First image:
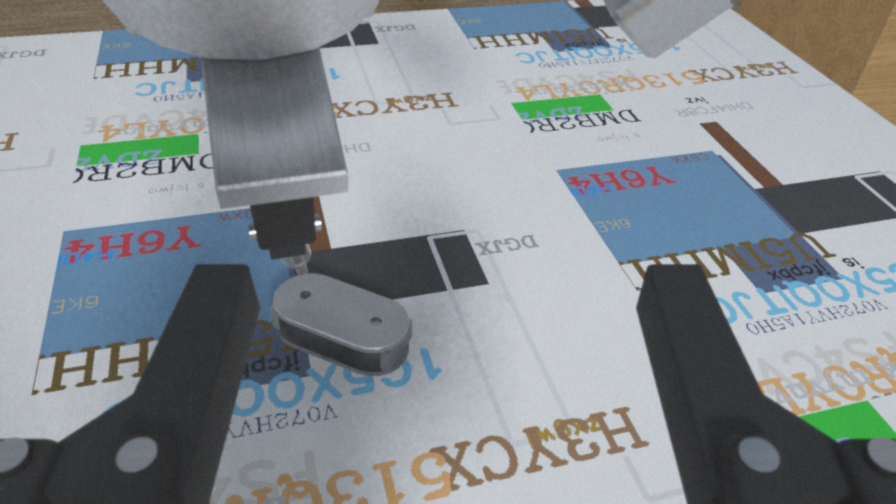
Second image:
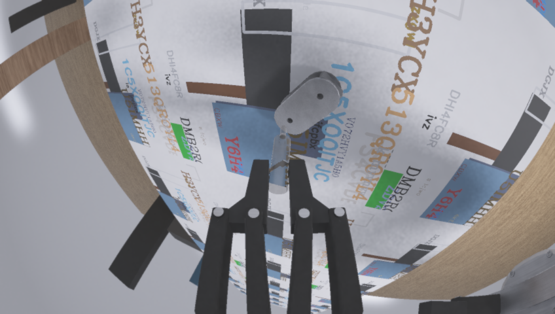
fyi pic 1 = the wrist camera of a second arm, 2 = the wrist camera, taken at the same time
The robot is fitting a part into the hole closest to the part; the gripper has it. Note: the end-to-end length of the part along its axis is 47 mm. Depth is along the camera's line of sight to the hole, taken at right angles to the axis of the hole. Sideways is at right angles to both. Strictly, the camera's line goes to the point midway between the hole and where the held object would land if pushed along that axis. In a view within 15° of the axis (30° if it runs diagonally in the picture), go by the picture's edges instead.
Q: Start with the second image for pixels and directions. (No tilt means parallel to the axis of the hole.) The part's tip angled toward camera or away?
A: toward
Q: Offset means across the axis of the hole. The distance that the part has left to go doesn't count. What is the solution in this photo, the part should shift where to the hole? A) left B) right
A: B
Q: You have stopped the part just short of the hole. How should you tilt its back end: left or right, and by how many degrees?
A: Left, 16°
